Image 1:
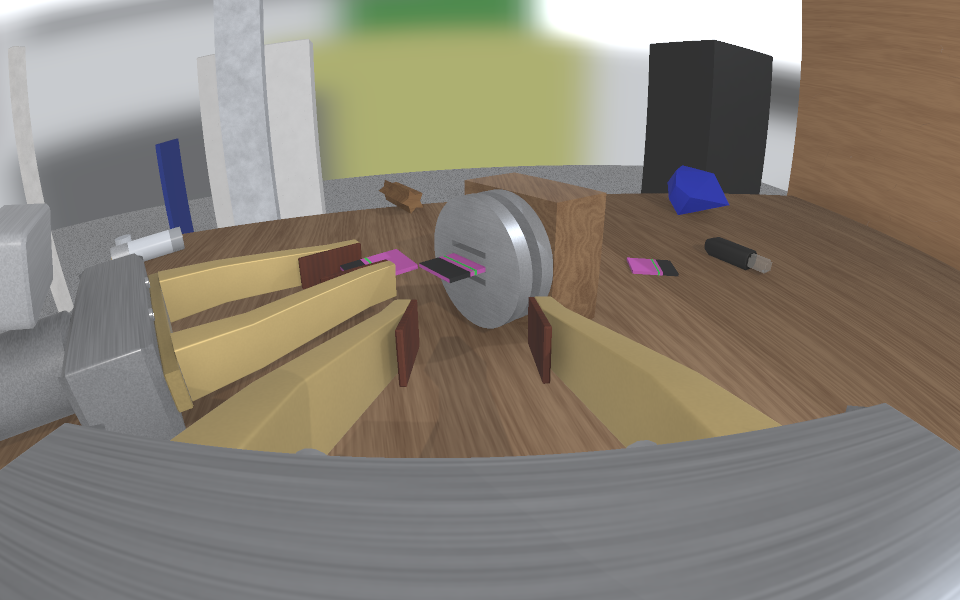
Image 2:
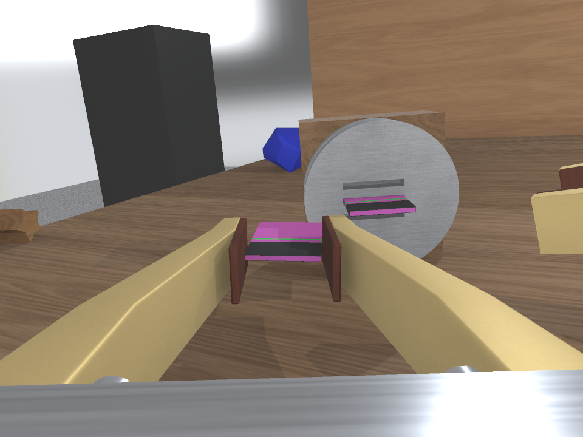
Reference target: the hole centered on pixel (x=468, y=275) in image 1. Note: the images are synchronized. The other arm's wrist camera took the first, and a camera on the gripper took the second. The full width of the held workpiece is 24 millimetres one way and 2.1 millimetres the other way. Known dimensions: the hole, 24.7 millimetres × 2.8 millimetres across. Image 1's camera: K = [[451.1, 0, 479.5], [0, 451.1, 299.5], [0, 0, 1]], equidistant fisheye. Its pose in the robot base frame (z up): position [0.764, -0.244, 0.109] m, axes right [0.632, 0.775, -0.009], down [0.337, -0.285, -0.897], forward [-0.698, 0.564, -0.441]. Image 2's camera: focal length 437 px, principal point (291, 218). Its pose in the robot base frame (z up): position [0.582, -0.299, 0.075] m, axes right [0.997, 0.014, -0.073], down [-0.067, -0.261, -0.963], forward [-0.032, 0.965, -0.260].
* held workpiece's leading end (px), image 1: (407, 258)
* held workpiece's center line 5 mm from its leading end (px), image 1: (398, 260)
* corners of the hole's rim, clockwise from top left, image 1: (452, 264), (485, 280), (485, 286), (453, 270)
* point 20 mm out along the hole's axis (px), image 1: (432, 286)
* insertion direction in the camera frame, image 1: [0.77, -0.28, 0.56]
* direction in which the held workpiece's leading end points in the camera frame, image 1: [0.82, -0.30, 0.48]
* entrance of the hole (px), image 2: (374, 215)
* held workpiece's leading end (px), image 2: (291, 224)
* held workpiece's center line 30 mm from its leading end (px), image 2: (283, 255)
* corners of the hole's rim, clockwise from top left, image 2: (343, 214), (404, 210), (404, 216), (344, 220)
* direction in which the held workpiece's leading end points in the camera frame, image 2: [0.09, -0.31, 0.95]
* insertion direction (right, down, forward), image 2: [0.01, -0.26, 0.97]
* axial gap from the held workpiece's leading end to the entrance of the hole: 13 mm
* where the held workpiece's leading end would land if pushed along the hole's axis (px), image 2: (292, 215)
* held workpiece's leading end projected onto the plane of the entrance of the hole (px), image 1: (429, 252)
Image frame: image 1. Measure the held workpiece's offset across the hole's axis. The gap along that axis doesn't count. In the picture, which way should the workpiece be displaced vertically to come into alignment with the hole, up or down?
Down
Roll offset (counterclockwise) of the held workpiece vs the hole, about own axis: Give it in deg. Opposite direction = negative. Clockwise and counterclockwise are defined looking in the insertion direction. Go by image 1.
-3.1
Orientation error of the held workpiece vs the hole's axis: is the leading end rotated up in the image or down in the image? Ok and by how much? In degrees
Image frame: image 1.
up, 0.6°
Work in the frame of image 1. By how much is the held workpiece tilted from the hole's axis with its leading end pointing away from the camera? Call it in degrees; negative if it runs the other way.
-5.3
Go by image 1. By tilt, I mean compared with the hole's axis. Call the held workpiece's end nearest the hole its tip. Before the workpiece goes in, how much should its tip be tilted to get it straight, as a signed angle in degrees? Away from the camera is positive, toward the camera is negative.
+5.3°
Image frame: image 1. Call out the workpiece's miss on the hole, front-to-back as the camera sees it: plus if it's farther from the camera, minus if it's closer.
+29 mm
